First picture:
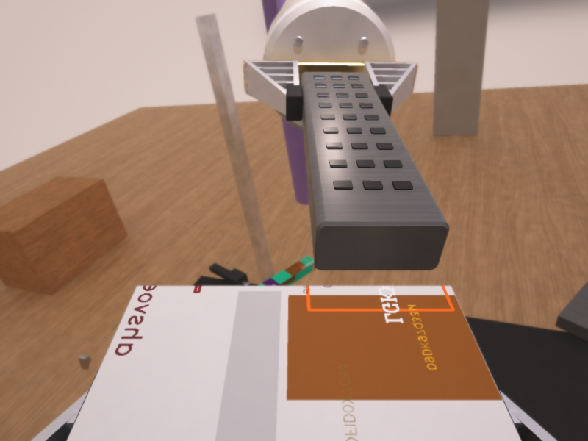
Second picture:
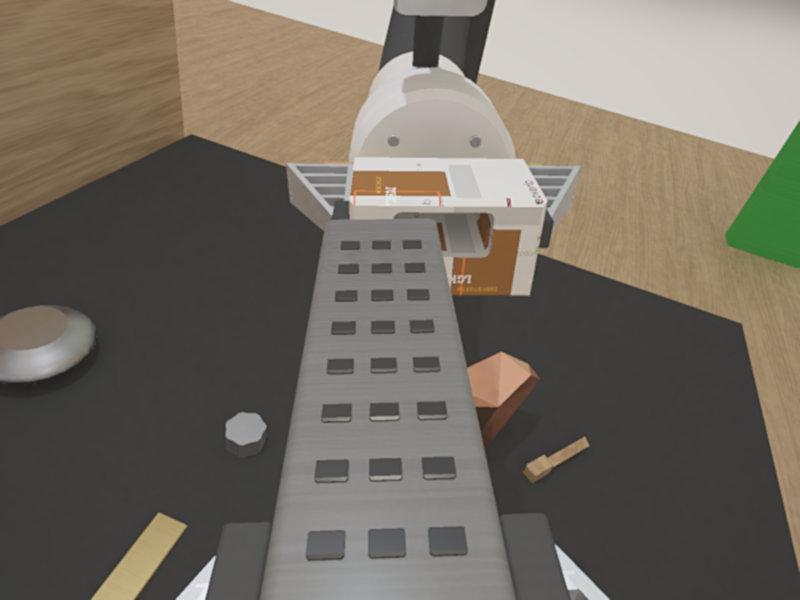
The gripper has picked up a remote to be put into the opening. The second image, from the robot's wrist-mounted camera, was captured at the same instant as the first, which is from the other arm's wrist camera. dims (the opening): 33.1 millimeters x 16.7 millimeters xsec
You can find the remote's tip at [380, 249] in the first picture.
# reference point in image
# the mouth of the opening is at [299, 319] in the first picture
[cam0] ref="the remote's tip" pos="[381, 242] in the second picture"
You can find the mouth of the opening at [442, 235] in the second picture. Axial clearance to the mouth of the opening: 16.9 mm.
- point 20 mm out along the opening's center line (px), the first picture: [298, 260]
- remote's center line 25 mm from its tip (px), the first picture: [364, 194]
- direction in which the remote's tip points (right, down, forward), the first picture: [0.02, 0.59, -0.80]
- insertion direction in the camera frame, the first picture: [0.00, 0.58, -0.82]
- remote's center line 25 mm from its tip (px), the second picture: [382, 287]
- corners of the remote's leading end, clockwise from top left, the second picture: [327, 221], [434, 219], [432, 262], [330, 264]
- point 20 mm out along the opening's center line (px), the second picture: [448, 266]
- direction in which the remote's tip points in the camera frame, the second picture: [-0.04, -0.56, 0.83]
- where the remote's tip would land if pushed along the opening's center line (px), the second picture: [381, 217]
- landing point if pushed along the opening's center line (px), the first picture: [394, 299]
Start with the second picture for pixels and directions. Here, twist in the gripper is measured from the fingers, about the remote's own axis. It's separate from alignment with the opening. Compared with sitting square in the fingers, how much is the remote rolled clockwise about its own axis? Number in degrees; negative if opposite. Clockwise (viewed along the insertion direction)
0
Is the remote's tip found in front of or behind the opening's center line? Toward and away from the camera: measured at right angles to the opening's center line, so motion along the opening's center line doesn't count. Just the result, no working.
in front
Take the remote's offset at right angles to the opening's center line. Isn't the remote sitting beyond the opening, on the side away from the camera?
No
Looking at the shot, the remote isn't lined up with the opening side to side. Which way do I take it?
Right
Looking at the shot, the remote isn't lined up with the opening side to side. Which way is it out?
Left
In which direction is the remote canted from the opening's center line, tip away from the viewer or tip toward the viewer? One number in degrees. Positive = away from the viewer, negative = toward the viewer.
+1
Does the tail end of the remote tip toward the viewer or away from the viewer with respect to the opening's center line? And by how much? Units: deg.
1 deg toward
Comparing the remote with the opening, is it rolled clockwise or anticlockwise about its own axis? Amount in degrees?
1 deg anticlockwise
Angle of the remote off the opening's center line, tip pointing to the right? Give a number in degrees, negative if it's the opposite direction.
-1
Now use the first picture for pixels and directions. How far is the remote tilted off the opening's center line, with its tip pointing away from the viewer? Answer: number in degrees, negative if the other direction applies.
+1
